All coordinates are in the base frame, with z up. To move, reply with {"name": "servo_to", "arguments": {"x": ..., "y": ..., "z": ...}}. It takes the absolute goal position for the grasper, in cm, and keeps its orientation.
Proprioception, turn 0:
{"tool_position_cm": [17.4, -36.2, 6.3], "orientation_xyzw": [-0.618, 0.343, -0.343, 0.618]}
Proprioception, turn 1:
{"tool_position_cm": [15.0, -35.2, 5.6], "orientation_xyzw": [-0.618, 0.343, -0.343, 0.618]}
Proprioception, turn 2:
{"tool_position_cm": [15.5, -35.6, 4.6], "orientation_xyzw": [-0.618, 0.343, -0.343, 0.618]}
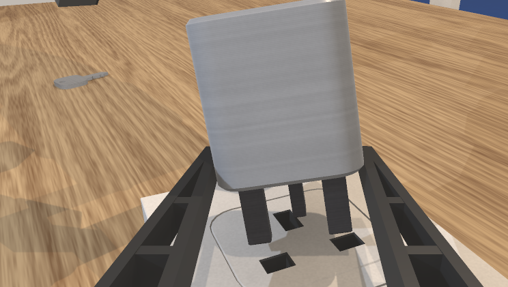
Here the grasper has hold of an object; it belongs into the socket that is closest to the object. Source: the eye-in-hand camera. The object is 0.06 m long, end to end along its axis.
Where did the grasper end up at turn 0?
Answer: [17.4, -36.2, 6.3]
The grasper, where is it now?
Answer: [15.5, -35.6, 4.6]
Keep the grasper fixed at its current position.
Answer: {"name": "servo_to", "arguments": {"x": 15.5, "y": -35.6, "z": 4.6}}
